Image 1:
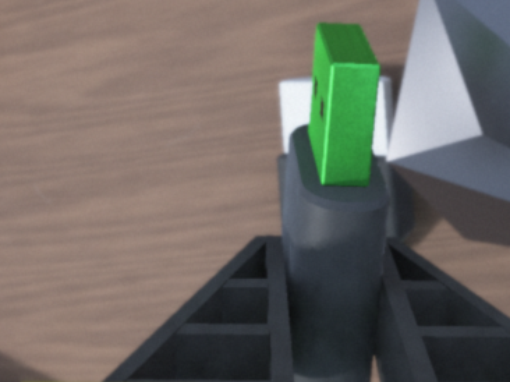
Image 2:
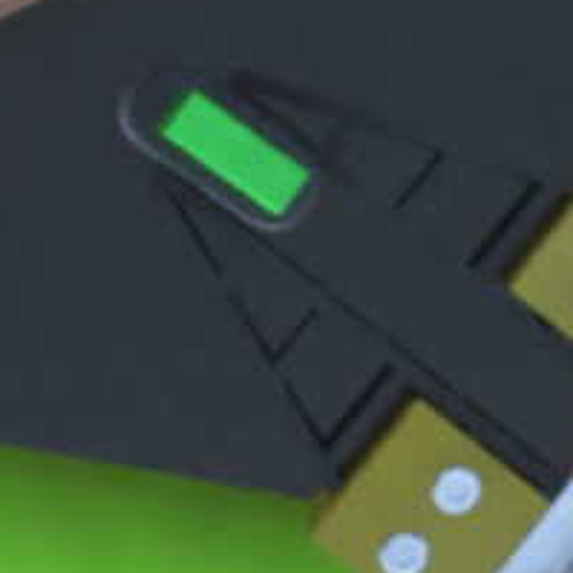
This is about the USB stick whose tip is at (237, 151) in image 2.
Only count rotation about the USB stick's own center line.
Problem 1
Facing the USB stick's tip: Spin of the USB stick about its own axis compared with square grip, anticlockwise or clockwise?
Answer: anticlockwise
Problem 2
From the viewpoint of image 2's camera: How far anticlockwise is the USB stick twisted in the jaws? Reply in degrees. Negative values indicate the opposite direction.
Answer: 3
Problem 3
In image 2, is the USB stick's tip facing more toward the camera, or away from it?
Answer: toward
